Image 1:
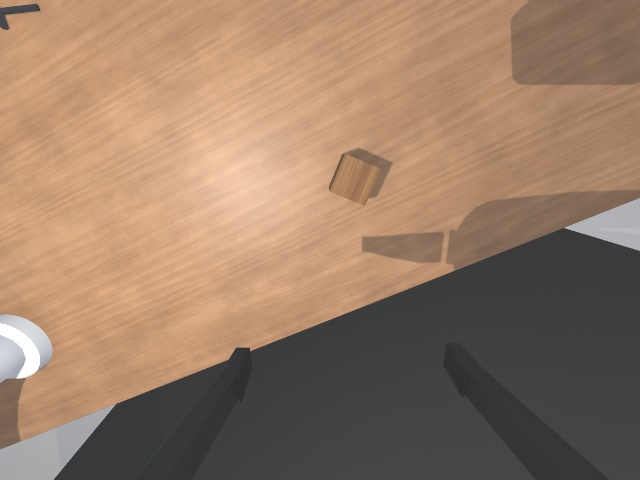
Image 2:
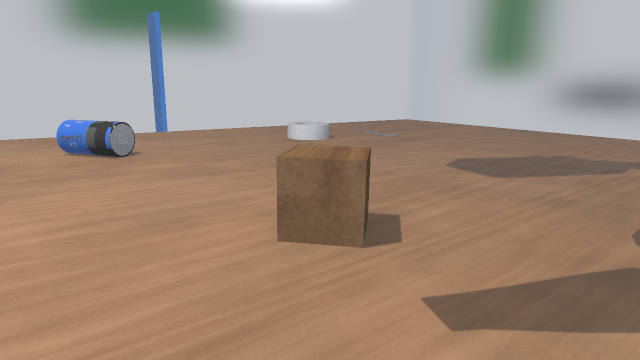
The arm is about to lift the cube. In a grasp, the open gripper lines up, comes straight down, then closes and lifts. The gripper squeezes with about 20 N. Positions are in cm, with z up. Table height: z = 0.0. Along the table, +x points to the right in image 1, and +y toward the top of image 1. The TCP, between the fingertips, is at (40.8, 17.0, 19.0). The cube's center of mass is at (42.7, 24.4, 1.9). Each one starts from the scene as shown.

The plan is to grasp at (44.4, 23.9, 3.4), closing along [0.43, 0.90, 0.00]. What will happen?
It's held firmly, and lifts cleanly.

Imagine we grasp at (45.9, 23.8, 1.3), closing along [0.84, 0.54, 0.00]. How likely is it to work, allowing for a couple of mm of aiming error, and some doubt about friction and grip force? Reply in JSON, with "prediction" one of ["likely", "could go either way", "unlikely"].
{"prediction": "unlikely"}

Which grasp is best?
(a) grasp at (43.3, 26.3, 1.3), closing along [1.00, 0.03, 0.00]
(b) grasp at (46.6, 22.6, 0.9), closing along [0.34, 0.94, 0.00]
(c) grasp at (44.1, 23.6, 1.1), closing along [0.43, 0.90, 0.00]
(c)

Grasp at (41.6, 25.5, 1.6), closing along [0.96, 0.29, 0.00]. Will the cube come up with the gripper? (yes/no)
no

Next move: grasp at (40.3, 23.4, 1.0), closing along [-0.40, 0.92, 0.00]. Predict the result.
It slips out as the fingers close.

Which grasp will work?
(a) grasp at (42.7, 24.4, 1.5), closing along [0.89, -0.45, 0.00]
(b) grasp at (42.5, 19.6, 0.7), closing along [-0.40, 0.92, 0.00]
(a)

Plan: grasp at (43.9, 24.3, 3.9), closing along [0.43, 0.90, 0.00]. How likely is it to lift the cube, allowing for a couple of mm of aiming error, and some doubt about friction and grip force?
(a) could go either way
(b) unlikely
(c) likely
a
